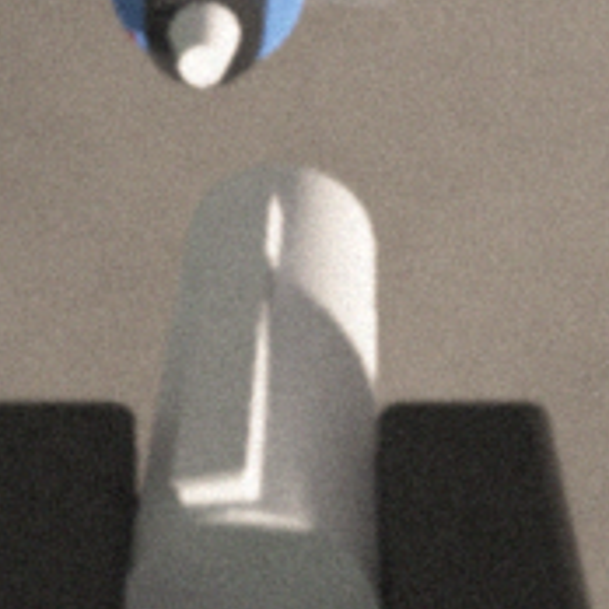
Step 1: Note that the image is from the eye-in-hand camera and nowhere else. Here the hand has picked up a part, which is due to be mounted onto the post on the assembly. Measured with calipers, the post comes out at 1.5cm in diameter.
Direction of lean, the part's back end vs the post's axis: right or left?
Left

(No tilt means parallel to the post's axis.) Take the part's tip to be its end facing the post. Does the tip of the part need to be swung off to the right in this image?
No.

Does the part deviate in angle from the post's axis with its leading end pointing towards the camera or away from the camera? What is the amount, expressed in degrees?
3 degrees away

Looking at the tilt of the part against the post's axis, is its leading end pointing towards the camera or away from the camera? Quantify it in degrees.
3 degrees away

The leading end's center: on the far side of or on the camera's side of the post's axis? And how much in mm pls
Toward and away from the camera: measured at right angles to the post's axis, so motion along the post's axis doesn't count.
14.4 mm to the far side
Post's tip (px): (201, 66)
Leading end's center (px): (279, 245)
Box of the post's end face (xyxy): [181, 47, 222, 85]
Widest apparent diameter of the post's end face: 42 px
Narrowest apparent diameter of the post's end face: 37 px
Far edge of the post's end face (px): (201, 85)
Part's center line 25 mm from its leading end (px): (268, 386)
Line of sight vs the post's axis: 27 degrees
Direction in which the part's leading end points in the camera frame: [0.05, -0.32, 0.94]
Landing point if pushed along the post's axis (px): (277, 185)
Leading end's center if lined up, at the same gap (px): (198, 121)
